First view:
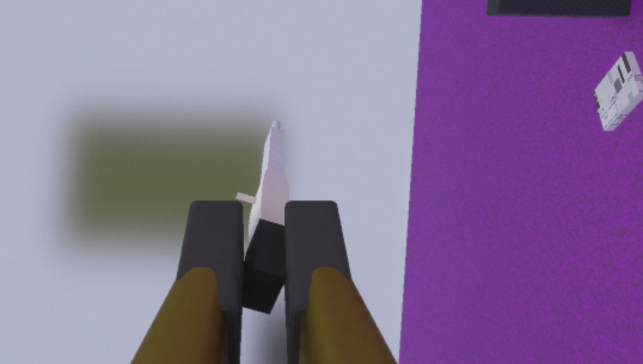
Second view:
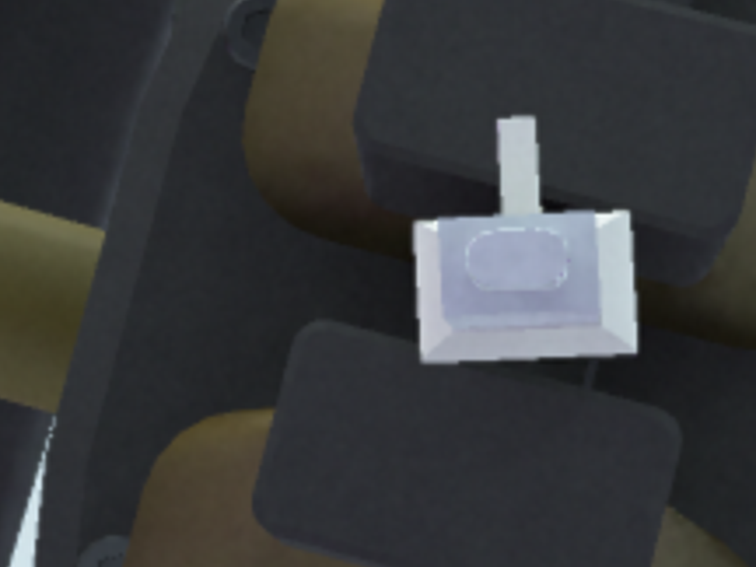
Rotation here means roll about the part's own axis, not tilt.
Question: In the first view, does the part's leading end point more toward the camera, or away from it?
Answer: Away
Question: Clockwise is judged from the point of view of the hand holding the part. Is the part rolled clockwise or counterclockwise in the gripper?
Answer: Clockwise
